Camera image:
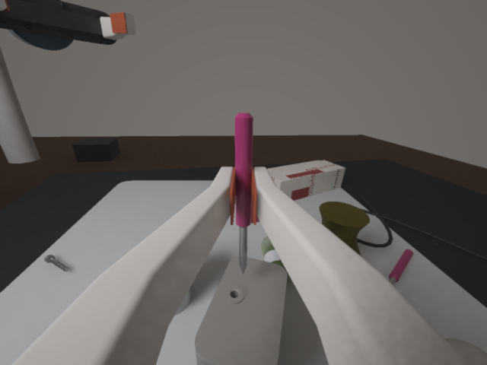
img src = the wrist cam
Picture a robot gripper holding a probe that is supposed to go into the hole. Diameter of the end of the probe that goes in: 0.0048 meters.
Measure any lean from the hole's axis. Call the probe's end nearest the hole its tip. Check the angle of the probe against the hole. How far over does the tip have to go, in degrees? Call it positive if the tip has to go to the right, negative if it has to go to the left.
-2°
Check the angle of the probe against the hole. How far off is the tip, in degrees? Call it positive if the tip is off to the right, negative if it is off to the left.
+2°
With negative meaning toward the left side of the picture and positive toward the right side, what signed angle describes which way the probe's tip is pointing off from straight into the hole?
+2°
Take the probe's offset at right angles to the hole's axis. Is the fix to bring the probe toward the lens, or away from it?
Toward the lens, 7.7 mm.
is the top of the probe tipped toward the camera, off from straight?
no
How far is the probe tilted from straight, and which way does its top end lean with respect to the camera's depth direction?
2 degrees, top end away from the camera
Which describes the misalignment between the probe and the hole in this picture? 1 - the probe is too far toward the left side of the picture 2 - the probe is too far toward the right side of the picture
2
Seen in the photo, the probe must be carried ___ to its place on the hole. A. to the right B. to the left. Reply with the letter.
B
